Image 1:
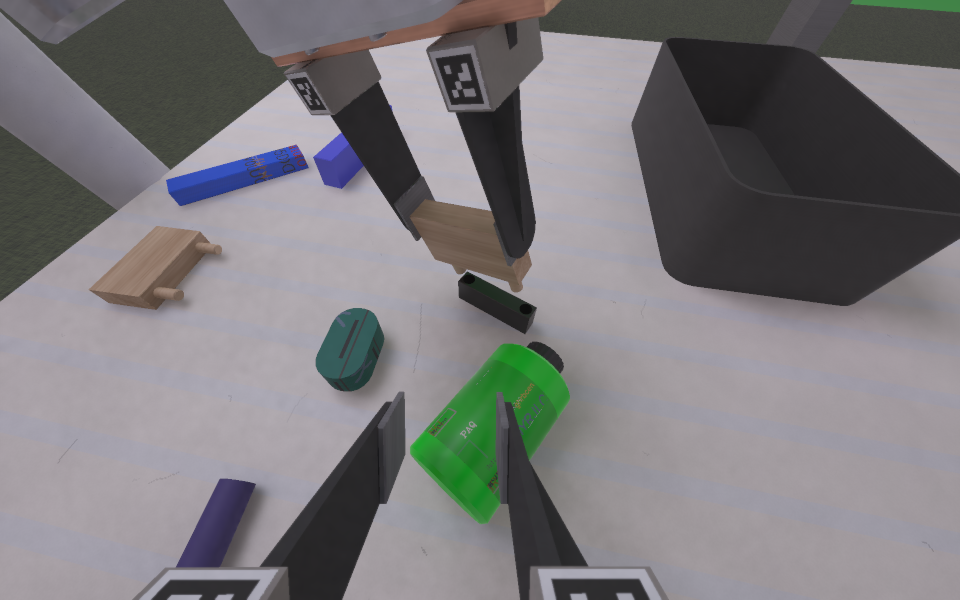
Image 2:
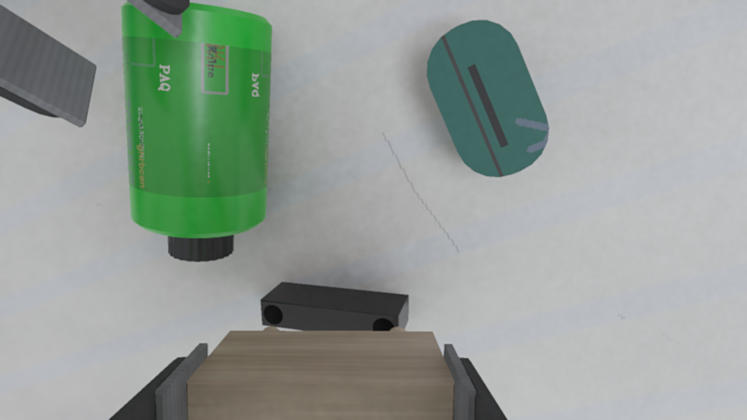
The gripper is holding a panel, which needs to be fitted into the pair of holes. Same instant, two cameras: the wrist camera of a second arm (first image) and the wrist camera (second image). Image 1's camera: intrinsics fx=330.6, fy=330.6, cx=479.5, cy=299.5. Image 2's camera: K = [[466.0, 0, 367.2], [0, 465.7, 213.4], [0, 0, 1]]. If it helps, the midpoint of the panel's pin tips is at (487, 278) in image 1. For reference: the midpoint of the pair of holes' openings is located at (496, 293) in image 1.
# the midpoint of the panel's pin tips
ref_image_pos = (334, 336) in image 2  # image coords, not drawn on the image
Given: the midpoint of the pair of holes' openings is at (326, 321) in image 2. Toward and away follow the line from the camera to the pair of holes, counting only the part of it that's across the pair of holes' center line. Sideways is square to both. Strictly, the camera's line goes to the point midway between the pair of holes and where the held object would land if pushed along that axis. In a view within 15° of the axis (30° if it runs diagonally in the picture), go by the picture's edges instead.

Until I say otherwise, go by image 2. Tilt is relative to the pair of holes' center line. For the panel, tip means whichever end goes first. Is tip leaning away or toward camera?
away
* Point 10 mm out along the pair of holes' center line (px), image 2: (316, 334)
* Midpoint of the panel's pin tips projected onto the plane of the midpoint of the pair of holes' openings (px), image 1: (487, 289)
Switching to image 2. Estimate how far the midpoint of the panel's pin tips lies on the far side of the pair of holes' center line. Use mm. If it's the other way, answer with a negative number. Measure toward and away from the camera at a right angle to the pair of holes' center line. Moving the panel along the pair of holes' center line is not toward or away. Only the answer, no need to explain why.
-4.2
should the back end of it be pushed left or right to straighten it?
left
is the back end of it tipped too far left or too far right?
right
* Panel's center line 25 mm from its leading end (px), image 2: (329, 367)
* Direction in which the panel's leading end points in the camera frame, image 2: [-0.01, -0.09, 1.00]
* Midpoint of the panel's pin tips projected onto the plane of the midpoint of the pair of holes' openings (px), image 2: (344, 322)
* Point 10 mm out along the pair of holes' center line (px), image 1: (497, 283)
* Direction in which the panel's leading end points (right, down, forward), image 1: [0.30, 0.58, 0.76]
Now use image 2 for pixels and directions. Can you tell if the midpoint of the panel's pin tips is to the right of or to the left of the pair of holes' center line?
Right
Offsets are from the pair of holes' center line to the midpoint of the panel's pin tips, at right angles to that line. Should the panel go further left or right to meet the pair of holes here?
left
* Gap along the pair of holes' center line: 10.3 mm
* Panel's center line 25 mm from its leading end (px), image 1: (475, 250)
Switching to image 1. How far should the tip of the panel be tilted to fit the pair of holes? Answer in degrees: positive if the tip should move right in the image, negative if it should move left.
-19°
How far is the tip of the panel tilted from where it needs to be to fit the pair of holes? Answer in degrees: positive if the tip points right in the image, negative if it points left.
+19°
